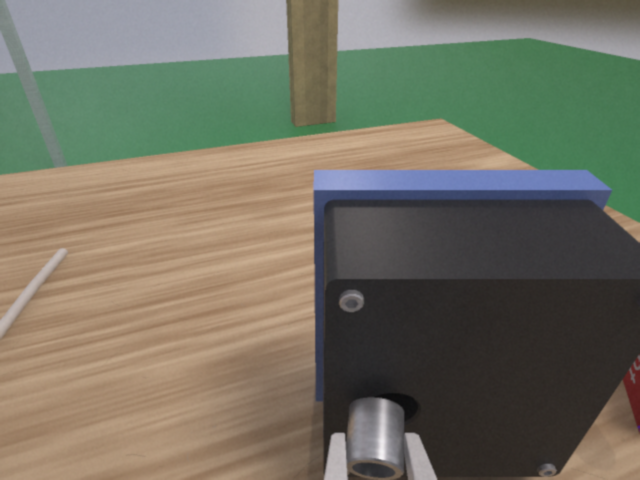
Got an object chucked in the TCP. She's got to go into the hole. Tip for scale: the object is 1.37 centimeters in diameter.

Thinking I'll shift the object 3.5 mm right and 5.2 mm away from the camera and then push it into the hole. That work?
No. Swing the object's tail end 9.8° right and 8.2° toward the camera, pivoting on its leading end. Then make that move, and slide it straight in.
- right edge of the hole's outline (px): [418, 408]
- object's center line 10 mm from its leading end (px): [374, 451]
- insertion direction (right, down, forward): [0.00, -0.57, 0.82]
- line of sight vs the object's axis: 66.2°
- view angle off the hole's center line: 57.8°
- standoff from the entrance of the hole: 2.5 mm
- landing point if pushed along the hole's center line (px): [375, 401]
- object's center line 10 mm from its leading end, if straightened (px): [381, 448]
